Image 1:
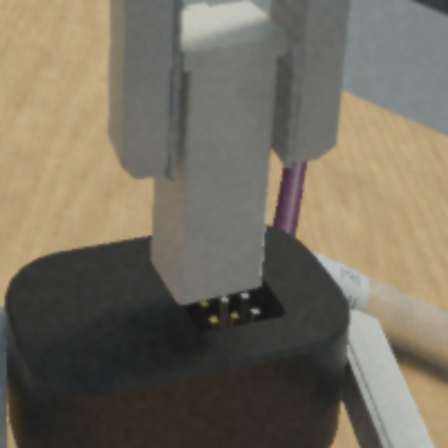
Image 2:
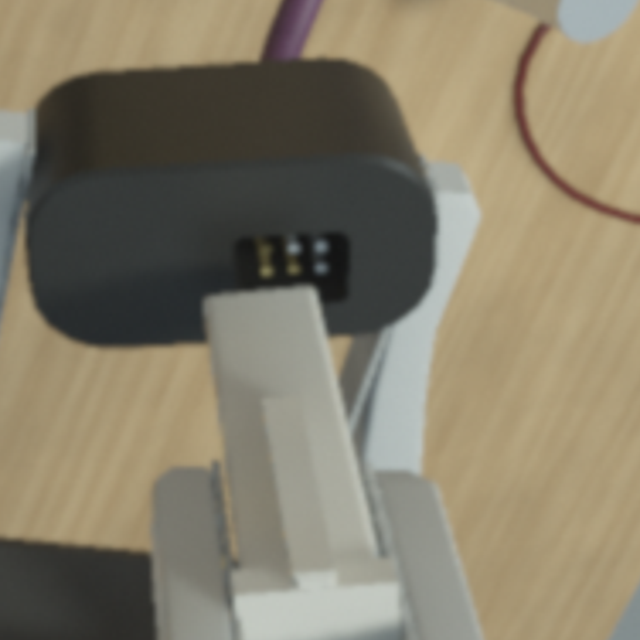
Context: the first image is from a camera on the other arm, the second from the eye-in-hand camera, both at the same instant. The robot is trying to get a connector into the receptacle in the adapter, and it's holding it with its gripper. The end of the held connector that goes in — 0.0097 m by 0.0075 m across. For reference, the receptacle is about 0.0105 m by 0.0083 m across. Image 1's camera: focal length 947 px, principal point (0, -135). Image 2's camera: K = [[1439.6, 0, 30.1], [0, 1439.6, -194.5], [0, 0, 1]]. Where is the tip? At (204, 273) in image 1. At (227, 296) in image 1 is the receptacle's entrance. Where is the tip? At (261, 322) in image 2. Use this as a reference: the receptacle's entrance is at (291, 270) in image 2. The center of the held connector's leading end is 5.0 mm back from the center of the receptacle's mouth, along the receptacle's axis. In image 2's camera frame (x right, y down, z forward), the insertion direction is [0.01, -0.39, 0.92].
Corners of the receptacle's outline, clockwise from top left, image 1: (168, 279), (253, 263), (289, 315), (198, 333)
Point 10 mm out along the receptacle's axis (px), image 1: (232, 221)
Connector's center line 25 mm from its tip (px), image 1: (216, 67)
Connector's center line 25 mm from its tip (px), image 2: (307, 570)
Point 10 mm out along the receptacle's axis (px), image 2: (310, 351)
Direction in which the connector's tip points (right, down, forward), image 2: [0.01, -0.39, 0.92]
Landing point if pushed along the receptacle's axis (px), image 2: (253, 283)
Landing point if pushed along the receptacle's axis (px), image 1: (202, 310)
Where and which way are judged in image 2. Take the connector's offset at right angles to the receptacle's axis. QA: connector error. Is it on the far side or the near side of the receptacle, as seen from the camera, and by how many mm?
Far side, 0.7 mm
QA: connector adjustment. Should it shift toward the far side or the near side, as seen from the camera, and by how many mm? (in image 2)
Near side, 0.7 mm
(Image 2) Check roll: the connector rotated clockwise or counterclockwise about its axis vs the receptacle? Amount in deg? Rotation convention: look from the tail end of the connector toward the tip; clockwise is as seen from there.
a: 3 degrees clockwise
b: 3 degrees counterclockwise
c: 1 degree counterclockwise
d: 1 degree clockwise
b
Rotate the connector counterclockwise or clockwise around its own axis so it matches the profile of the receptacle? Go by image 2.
Clockwise
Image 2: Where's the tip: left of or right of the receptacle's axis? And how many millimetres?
Left, 3.7 mm
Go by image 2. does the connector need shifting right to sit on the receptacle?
yes
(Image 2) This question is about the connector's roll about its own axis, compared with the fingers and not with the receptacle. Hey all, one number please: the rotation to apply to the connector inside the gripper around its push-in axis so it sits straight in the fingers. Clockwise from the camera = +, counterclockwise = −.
8°
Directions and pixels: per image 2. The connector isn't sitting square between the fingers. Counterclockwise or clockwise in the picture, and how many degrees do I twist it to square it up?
Clockwise, 8°
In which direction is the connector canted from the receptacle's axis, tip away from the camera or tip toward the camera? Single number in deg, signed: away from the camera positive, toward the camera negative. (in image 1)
0
